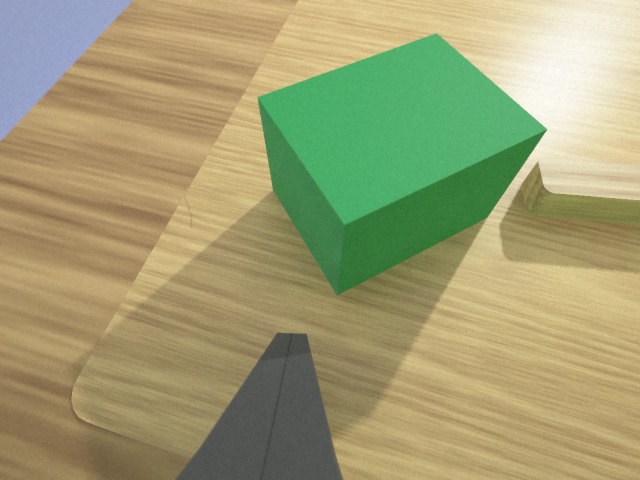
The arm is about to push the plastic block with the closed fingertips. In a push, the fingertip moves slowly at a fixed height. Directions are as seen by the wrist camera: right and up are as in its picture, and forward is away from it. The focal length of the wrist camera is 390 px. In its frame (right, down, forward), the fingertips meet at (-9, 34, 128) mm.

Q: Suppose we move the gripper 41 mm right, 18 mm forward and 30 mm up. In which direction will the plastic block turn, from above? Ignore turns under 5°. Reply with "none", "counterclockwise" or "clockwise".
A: none
